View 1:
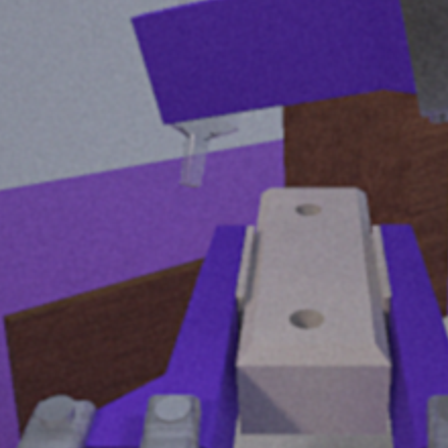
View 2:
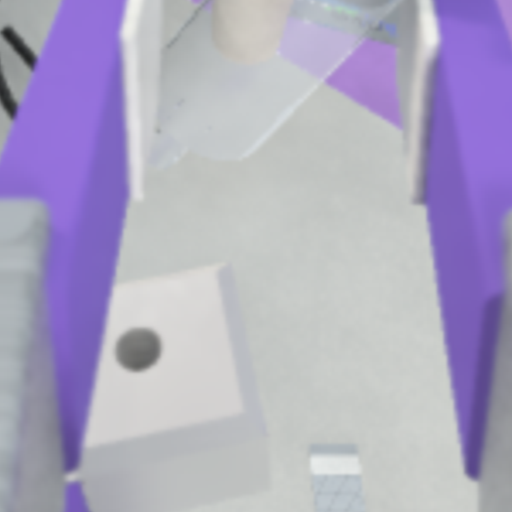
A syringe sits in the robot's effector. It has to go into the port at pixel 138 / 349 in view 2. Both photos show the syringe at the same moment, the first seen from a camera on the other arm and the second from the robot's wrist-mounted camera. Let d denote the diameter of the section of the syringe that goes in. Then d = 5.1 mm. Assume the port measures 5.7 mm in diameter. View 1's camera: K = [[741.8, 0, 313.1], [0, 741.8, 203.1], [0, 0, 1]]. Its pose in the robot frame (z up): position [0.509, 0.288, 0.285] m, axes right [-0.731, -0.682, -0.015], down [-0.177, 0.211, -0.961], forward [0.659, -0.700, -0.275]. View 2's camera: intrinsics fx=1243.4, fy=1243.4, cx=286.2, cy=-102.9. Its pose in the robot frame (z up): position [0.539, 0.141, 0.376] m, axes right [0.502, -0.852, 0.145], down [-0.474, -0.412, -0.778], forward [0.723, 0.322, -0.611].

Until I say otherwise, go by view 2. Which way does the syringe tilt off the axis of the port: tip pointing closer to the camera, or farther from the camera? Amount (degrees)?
9 deg farther

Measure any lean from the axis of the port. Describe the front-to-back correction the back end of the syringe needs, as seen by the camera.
Leaning away from the camera

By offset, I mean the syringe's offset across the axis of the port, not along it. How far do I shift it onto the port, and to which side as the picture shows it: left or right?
6 mm to the left

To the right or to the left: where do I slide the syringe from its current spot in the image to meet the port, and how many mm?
To the left, 6 mm

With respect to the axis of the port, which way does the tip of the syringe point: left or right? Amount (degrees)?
31 deg left

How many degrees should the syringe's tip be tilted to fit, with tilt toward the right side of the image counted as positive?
31°

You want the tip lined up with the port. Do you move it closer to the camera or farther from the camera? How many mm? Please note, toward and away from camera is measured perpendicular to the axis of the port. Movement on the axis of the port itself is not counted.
25 mm closer

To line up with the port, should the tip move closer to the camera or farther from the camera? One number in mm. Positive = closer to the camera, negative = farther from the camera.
25
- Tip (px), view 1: [190, 185]
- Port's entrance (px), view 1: [308, 209]
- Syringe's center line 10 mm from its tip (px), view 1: [196, 139]
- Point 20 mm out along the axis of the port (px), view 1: [308, 118]
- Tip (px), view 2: [158, 155]
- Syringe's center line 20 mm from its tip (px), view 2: [233, 72]
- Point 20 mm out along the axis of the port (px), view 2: [119, 253]
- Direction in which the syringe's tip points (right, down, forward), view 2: [-0.52, 0.63, 0.57]
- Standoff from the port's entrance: 3 mm
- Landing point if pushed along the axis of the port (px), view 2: [160, 168]
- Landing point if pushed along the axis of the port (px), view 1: [191, 197]

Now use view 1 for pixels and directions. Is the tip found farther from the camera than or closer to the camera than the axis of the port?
Farther

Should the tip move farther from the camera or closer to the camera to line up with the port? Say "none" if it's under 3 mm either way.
Closer
